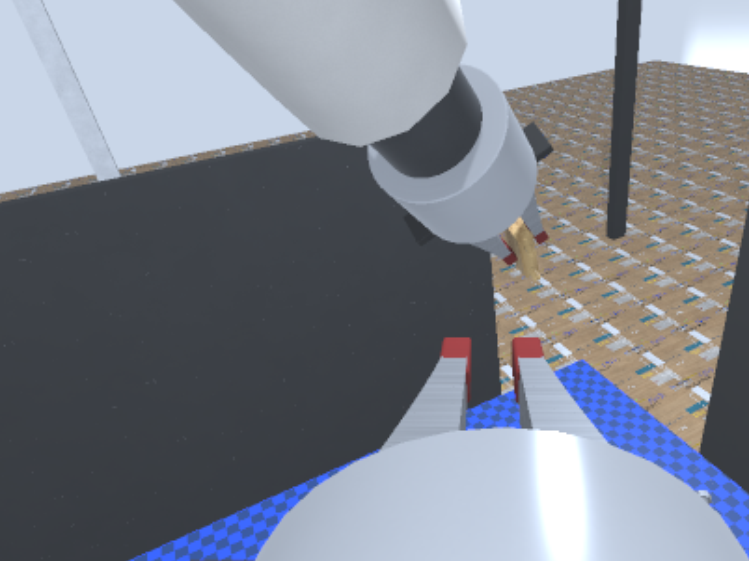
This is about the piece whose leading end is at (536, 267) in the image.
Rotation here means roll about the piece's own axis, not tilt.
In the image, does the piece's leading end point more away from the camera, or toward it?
Toward

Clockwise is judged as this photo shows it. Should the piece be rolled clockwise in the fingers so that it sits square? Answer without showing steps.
No

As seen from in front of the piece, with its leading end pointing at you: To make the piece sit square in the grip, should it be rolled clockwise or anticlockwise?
Anticlockwise

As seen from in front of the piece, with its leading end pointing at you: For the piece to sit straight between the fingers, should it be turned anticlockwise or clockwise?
Anticlockwise
